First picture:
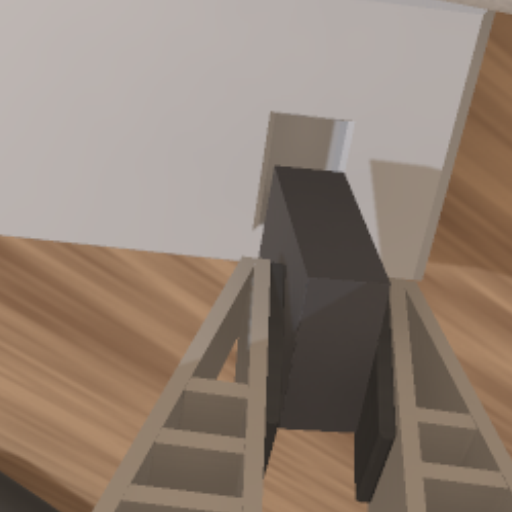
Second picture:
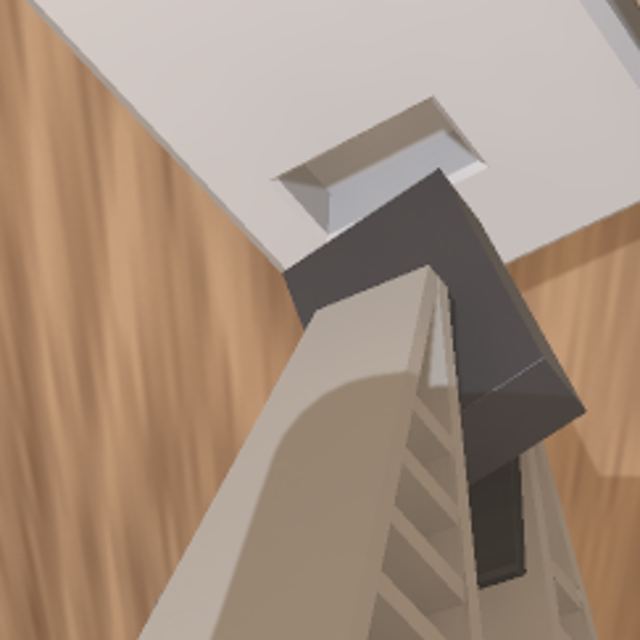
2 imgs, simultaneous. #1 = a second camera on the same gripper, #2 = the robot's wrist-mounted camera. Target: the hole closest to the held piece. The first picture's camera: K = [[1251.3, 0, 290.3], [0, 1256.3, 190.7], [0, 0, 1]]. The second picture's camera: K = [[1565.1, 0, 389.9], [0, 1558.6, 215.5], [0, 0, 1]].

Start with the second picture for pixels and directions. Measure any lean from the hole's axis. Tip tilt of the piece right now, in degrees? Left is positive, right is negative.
+16.5°
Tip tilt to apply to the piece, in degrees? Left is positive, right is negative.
-16.5°
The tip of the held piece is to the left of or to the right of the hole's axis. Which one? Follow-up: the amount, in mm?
0.5 mm right
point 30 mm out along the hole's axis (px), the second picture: (374, 390)
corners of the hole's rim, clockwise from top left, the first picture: (275, 116), (348, 125), (326, 235), (258, 228)
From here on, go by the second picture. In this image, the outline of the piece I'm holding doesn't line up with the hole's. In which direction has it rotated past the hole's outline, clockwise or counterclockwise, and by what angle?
Clockwise, 2.8°.
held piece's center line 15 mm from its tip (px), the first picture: (315, 298)
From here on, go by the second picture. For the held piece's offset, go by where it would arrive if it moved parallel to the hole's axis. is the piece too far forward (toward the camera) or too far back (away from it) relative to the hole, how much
too far forward, 1.1 mm
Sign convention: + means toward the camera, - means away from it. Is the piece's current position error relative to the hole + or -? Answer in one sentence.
The error is +.
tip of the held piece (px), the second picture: (381, 246)
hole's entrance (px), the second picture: (377, 174)
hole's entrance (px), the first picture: (301, 178)
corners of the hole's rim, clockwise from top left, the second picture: (277, 183), (431, 103), (478, 165), (327, 239)
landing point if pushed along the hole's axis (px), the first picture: (298, 171)
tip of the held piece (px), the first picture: (296, 236)
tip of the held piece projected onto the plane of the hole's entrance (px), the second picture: (382, 166)
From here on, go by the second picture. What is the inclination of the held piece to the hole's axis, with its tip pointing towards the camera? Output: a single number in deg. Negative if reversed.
-3.0
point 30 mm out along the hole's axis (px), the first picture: (299, 351)
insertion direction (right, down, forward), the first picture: [0.02, -0.64, 0.77]
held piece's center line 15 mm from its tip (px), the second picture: (429, 348)
